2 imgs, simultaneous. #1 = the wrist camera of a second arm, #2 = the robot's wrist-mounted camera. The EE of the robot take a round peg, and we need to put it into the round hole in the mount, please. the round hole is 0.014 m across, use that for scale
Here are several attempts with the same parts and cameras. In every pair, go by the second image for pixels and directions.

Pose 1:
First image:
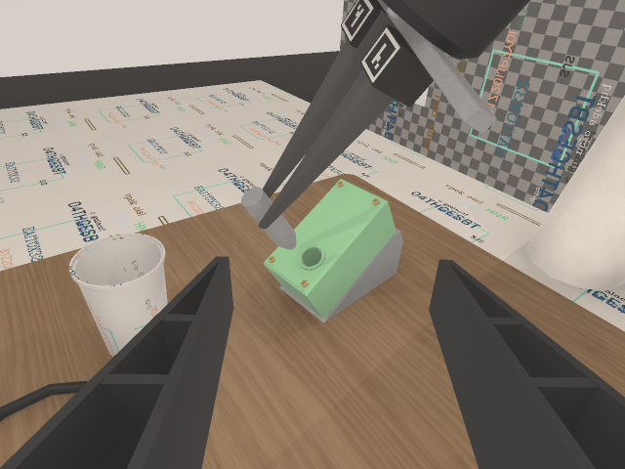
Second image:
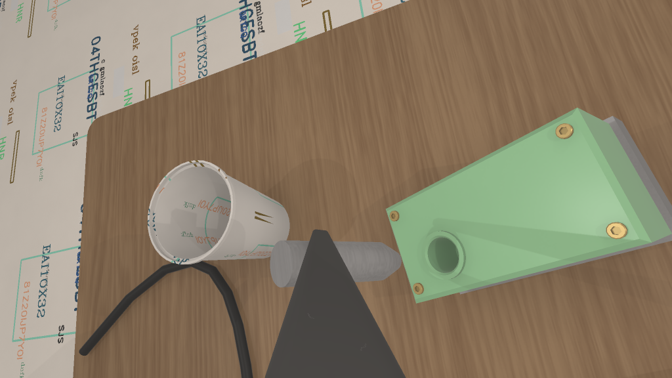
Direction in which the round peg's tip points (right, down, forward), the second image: [0.79, 0.10, 0.60]

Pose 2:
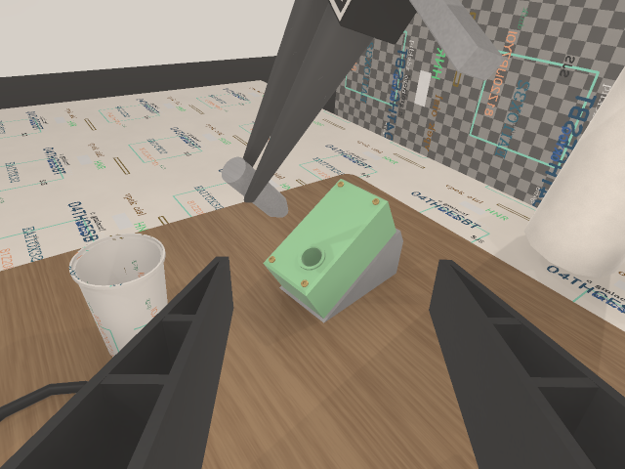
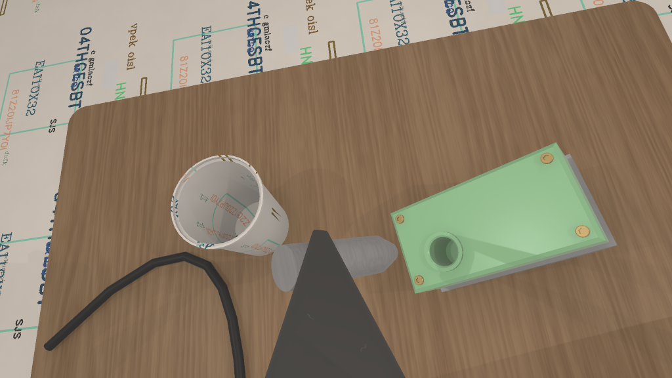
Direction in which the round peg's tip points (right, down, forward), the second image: [0.75, 0.02, 0.66]

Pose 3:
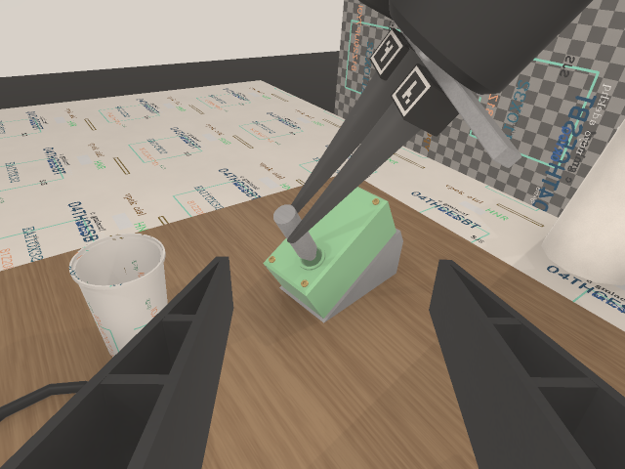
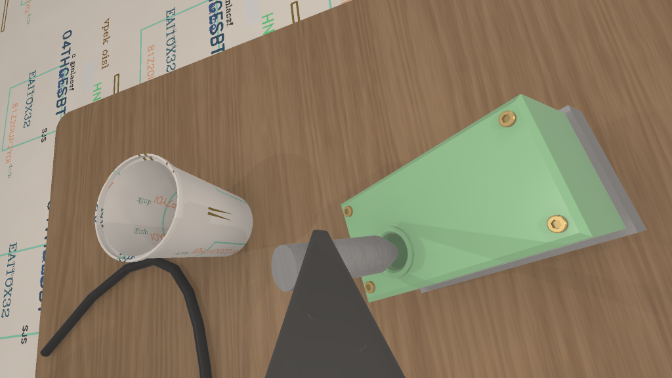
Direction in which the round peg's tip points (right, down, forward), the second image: [0.75, 0.02, 0.66]
